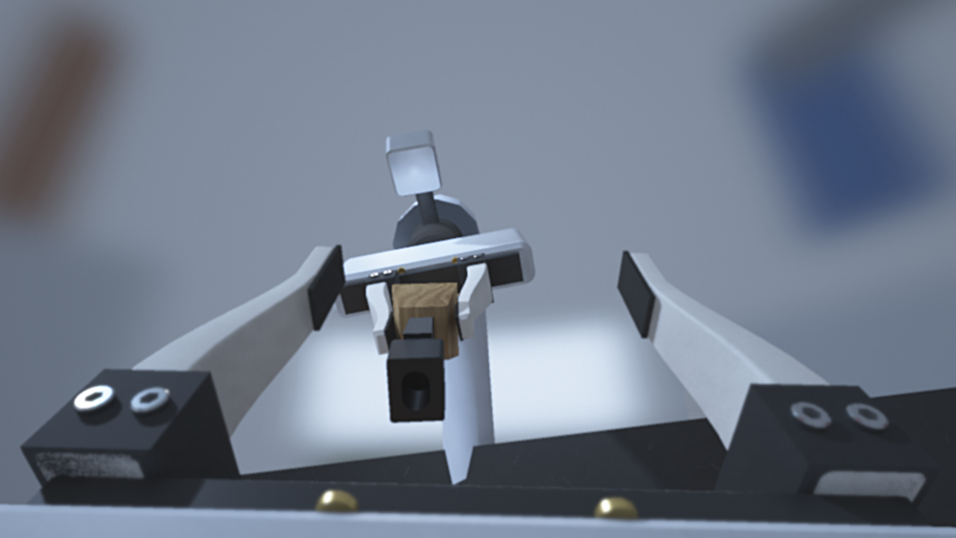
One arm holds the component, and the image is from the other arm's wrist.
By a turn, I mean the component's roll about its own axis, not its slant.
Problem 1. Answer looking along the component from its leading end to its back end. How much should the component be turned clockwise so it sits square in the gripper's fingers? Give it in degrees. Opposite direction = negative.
-9
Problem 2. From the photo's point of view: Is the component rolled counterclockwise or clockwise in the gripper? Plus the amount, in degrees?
Clockwise, 9 degrees
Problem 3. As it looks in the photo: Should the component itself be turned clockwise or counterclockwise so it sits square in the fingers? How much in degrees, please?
Counterclockwise, 9 degrees
